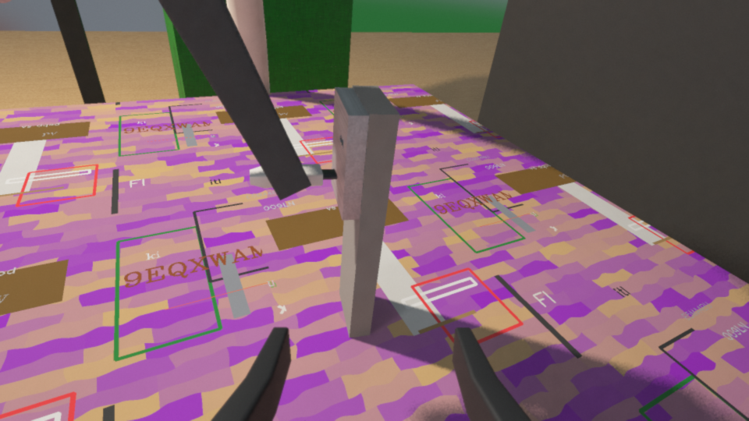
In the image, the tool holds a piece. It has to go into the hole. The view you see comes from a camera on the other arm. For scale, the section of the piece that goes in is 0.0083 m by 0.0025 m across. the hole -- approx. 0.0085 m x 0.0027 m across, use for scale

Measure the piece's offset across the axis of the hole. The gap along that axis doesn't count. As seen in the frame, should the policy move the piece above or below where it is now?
Above
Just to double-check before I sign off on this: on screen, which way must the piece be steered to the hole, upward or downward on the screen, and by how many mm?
Upward, 15 mm
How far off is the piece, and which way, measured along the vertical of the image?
15 mm toward the bottom
